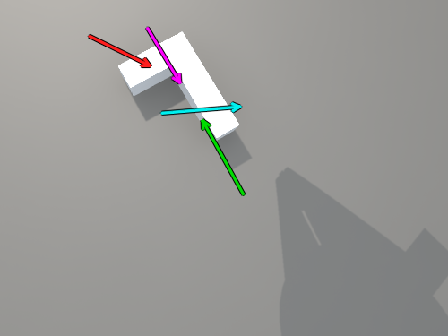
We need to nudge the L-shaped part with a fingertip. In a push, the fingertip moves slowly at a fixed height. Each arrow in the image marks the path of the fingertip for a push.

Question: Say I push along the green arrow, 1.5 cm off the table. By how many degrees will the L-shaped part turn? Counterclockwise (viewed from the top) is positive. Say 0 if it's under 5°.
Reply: 0

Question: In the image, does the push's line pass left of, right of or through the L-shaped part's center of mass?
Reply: Through it

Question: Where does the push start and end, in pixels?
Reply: From (243, 194) to (202, 120)
